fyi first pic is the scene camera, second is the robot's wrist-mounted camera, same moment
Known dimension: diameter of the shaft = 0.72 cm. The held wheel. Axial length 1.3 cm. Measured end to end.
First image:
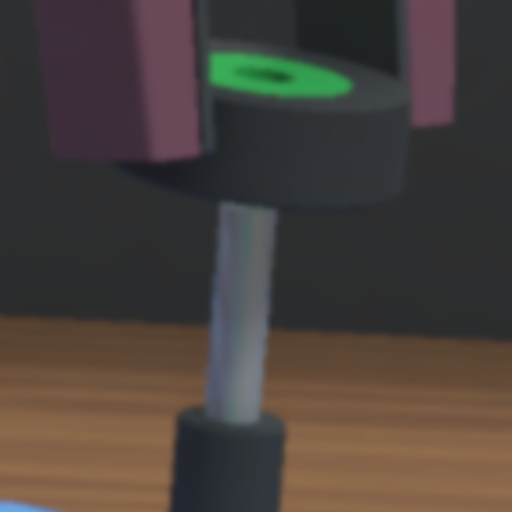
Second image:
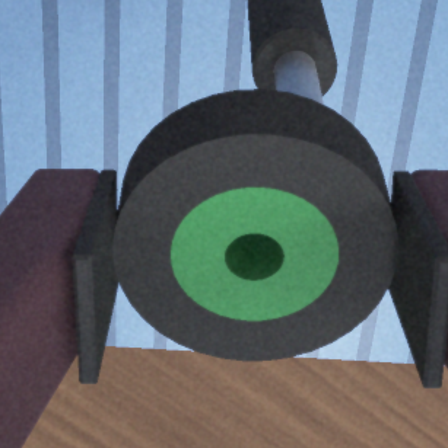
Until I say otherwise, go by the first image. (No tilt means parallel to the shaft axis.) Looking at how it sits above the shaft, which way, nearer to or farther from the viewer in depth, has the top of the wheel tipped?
Toward the viewer
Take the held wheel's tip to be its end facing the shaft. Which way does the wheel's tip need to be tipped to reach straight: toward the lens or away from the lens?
Toward the lens, by 2°.
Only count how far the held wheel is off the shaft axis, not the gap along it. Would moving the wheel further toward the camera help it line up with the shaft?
No
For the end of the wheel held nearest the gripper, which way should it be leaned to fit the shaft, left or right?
left
